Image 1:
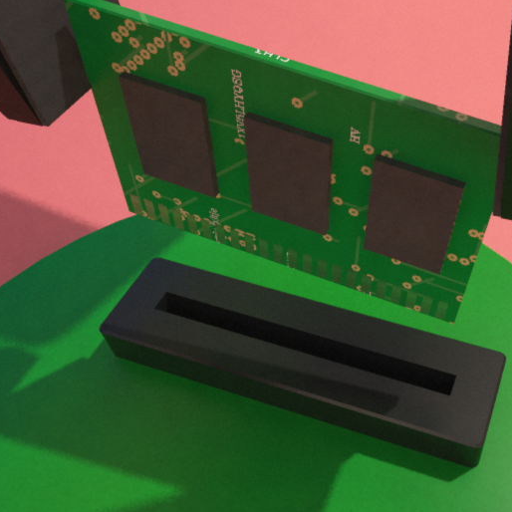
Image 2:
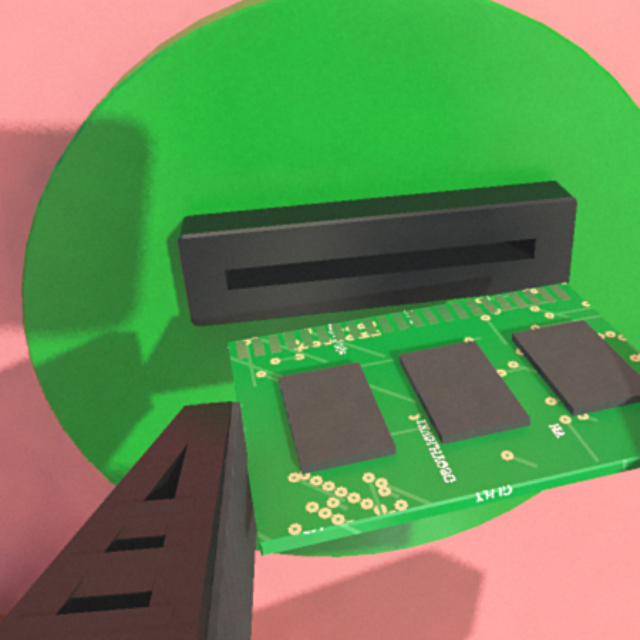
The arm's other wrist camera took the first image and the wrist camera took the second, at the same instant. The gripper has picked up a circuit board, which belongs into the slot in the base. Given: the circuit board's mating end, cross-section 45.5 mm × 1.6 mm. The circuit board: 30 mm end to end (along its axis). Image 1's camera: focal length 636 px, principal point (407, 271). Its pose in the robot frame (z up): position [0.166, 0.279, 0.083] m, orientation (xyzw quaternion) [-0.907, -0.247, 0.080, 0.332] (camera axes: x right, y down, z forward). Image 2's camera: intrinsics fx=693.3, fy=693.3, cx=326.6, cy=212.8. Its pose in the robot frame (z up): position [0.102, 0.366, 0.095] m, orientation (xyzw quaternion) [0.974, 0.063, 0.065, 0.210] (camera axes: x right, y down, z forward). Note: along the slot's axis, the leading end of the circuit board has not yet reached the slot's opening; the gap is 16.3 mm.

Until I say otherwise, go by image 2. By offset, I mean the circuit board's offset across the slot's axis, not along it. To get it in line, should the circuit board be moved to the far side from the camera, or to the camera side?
To the far side from the camera, 1.3 mm.
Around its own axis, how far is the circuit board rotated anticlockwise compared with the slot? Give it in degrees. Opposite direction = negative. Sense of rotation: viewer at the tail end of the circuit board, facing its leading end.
0
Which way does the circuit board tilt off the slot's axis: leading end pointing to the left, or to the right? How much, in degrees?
left, 7°
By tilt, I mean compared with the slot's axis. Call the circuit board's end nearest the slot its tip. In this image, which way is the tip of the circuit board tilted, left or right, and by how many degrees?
Left, 7 degrees
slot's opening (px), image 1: (300, 340)
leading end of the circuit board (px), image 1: (289, 262)
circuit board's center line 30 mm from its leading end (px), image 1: (285, 65)
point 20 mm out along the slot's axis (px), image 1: (282, 251)
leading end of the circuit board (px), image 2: (403, 315)
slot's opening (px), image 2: (383, 264)
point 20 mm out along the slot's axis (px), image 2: (410, 340)
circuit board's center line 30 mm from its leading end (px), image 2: (507, 490)
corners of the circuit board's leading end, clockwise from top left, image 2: (230, 341), (562, 282), (561, 292), (232, 351)
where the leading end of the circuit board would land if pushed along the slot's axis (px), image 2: (382, 256)
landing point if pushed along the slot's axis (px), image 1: (303, 333)
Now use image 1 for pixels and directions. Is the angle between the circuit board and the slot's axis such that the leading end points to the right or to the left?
left
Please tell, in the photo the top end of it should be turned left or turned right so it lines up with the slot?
left
